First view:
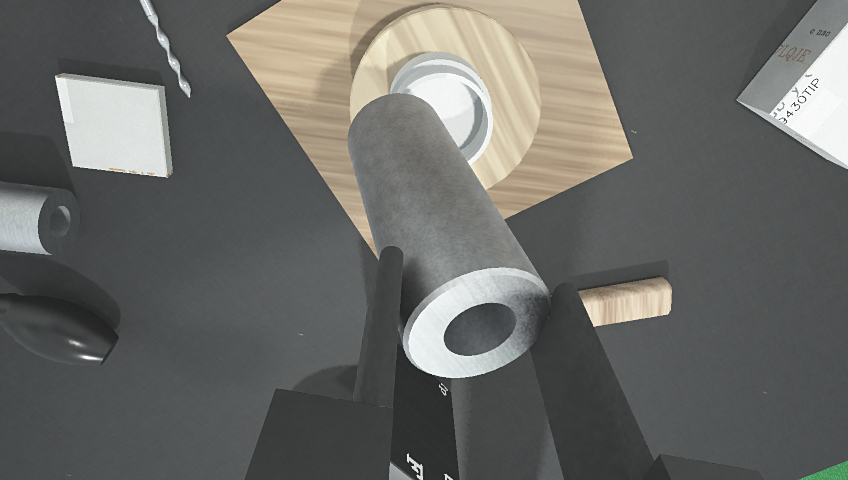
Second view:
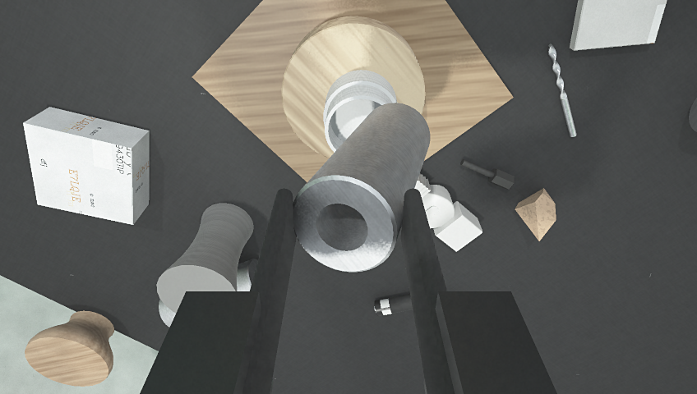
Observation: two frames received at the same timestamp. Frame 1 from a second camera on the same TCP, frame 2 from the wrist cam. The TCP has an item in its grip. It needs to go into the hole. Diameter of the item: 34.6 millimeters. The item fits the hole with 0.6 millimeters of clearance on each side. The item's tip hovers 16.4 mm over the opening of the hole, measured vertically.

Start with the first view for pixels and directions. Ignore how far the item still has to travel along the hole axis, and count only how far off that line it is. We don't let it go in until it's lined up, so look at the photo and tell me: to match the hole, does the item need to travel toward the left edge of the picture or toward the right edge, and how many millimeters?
Toward the right edge, 17 mm

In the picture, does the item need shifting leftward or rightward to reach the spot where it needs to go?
It needs shifting rightward.

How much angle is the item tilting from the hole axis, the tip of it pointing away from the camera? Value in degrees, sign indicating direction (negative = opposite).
-11

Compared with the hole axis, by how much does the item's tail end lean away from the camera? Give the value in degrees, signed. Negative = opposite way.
11

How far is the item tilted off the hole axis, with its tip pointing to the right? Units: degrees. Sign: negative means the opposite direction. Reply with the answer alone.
-12

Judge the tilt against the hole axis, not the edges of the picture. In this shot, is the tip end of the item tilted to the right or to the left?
It's tilted to the left.

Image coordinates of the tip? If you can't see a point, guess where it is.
[395, 139]

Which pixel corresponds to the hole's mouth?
[441, 125]

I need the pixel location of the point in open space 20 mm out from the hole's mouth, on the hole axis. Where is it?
[444, 142]

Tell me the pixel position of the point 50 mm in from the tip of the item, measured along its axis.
[431, 220]

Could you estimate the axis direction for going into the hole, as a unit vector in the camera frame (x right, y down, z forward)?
[-0.02, -0.48, 0.88]

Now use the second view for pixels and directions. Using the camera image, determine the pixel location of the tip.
[395, 137]

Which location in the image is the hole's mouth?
[361, 131]

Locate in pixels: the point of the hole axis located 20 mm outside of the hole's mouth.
[361, 147]

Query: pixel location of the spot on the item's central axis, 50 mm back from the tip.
[372, 175]

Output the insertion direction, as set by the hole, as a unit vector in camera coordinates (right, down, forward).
[0.02, -0.55, 0.83]

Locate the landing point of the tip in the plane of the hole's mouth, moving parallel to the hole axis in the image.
[393, 123]

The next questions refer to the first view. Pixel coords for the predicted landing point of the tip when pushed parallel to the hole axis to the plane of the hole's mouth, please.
[396, 126]

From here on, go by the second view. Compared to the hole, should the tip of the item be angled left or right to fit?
Left.

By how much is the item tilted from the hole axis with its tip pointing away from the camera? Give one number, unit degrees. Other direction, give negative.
8

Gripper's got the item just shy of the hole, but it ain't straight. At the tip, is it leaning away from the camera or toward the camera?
Away
